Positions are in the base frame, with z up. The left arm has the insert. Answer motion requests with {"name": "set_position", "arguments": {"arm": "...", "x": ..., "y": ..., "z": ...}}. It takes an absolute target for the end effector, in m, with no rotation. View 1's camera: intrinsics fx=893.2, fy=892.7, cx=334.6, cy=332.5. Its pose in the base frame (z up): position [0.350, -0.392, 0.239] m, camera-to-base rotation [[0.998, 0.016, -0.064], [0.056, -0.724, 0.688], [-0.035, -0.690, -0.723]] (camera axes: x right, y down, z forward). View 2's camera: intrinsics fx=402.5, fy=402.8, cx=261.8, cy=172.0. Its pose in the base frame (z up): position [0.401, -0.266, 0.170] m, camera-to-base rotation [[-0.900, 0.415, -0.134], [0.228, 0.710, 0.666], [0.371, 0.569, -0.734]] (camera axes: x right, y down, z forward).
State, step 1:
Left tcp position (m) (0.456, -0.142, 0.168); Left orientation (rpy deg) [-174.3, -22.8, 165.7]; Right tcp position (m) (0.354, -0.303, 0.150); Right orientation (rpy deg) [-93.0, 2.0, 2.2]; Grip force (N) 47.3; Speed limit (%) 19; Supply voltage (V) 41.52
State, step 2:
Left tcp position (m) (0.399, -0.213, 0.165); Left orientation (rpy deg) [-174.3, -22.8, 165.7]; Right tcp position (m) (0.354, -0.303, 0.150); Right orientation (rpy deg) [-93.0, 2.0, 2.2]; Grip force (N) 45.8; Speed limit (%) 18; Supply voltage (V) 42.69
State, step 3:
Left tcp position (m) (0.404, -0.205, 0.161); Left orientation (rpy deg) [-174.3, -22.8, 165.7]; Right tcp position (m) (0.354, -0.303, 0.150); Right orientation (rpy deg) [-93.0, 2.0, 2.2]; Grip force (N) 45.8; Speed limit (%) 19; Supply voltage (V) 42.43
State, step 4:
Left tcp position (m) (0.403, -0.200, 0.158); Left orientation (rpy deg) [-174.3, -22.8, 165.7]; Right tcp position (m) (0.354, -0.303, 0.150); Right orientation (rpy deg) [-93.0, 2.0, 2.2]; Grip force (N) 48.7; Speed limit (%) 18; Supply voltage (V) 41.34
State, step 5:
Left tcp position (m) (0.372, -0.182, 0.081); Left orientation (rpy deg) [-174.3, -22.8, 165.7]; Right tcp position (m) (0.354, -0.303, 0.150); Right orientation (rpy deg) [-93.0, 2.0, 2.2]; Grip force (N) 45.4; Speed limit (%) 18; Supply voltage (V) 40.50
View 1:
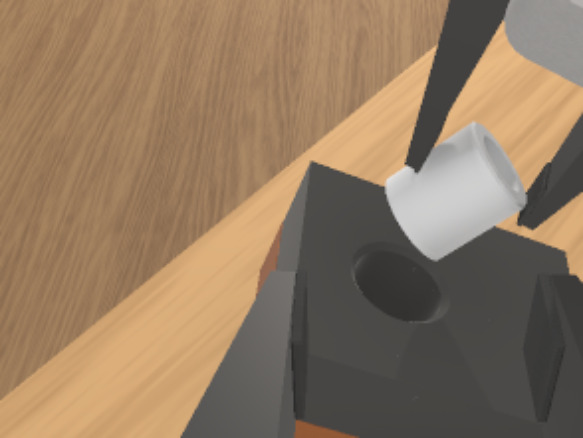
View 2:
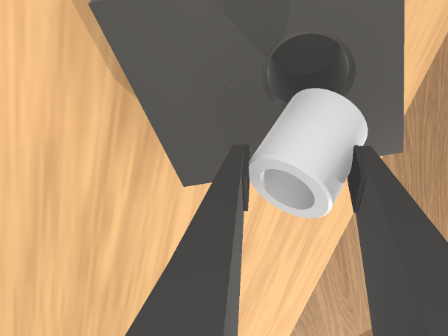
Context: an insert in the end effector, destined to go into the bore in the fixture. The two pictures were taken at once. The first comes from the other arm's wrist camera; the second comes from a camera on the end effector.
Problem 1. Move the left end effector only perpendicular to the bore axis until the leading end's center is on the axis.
{"name": "set_position", "arguments": {"arm": "left", "x": 0.375, "y": -0.191, "z": 0.079}}
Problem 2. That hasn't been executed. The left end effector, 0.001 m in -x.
{"name": "set_position", "arguments": {"arm": "left", "x": 0.371, "y": -0.182, "z": 0.081}}
